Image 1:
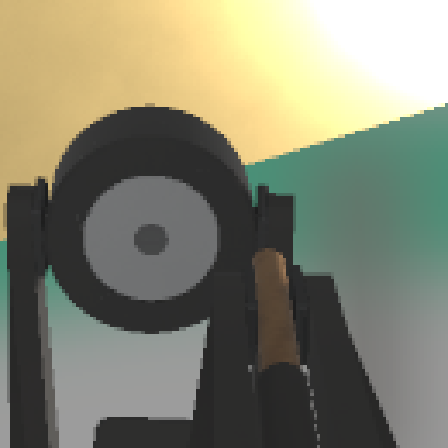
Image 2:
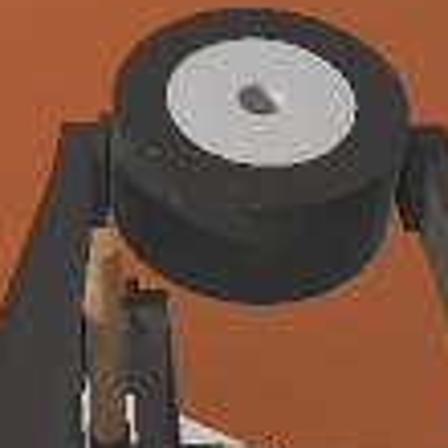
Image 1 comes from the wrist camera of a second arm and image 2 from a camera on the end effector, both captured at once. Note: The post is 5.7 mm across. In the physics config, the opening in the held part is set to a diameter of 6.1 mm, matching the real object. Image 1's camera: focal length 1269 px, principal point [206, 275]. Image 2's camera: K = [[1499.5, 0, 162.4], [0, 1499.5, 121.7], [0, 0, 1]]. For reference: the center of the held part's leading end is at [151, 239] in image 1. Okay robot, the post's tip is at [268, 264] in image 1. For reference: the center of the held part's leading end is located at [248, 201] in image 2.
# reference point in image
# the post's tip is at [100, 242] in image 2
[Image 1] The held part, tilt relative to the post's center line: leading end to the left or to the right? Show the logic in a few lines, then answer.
Leading end at [151, 239]
10 mm back along its center line: [151, 219]
If it were straight, that would be at [153, 221]
The difference has a component of 2.3 px to the left
At about 5.39 px/mm, that's 2.3 / 5.39 = 0.4 mm
Its tail end leans asin(0.4 / 10) = 2° that way, so its leading end points to the right
=> Right
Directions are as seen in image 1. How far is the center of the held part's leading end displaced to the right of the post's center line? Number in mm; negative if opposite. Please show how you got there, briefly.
Leading end at [151, 239], post at [268, 264]
Gap along the axis ≈ 7.8 mm
Pushed straight on, it lands at [149, 255]
Its miss has a component of 118.5 px to the left
Scale that way ≈ 5.78 px/mm
Offset = 118.5 / 5.78 = 20.5 mm
=> -20.5
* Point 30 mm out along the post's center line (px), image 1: [261, 208]
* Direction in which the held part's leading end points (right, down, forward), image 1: [0.04, 0.41, -0.91]
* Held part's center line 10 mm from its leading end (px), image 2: [255, 149]
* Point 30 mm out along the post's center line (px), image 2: [94, 87]
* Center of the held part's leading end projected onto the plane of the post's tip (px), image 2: [246, 239]
